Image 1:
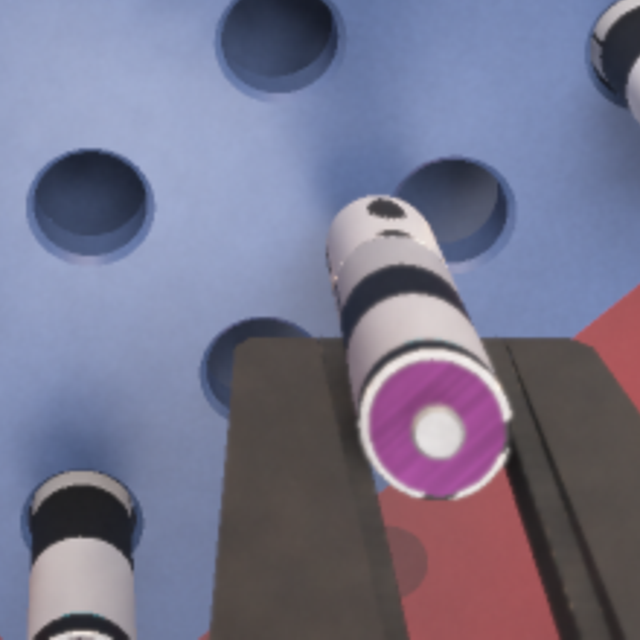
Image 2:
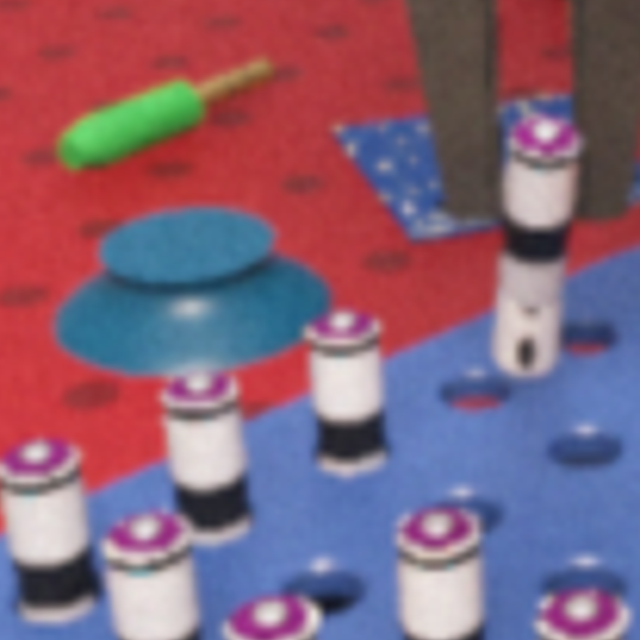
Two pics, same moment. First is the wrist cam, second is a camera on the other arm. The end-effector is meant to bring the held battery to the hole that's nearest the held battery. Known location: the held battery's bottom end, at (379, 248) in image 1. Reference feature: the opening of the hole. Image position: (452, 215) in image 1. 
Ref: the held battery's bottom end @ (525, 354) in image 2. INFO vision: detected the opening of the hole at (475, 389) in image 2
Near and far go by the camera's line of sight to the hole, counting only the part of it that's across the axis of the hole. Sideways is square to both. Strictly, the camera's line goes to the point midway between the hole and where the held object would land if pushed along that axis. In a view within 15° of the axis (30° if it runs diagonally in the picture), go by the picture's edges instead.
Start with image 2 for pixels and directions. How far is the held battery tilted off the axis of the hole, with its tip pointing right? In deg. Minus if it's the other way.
-5

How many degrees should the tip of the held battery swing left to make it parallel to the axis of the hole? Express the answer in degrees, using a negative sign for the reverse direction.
-5

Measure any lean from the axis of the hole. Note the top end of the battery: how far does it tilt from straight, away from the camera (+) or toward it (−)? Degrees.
-14°

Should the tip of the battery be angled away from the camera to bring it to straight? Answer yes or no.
no

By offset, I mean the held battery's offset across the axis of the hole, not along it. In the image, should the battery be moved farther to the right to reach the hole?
No

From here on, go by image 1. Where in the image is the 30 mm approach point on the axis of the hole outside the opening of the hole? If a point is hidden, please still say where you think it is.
(533, 394)

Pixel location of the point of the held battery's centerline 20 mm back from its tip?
(400, 315)

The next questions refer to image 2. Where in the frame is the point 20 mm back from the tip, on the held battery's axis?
(534, 259)

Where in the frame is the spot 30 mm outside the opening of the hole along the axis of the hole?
(468, 223)

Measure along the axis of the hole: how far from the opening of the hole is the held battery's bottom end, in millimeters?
6.3 mm

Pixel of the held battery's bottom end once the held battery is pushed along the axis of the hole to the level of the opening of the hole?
(526, 388)

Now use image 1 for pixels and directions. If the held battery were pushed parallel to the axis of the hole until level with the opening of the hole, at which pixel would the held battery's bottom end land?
(368, 216)
